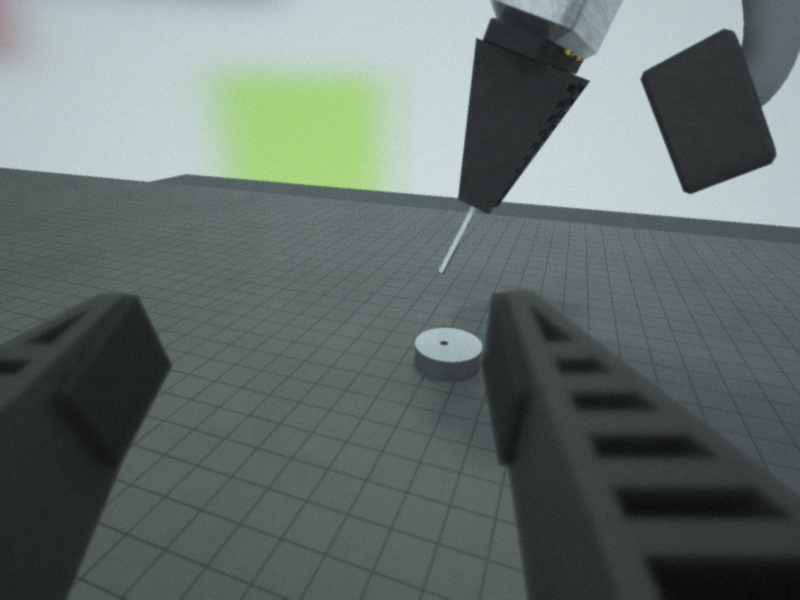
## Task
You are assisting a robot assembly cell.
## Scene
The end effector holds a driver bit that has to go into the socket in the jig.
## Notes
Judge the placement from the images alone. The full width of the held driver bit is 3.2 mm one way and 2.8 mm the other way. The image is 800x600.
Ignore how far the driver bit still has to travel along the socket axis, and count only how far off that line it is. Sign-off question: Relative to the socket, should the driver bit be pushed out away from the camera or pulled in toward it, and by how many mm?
In toward the camera, 29.0 mm
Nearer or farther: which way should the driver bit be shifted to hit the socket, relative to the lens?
Nearer
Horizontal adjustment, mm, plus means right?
2.9 mm
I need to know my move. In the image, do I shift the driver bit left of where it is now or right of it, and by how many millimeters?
Right of it, 2.9 mm
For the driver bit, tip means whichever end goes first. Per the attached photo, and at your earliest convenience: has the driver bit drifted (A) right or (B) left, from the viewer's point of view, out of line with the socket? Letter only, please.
B
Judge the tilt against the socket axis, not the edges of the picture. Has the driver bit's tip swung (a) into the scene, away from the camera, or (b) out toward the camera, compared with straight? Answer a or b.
b
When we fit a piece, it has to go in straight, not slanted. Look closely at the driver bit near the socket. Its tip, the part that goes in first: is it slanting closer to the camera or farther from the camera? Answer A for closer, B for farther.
A
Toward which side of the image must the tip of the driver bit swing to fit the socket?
Right
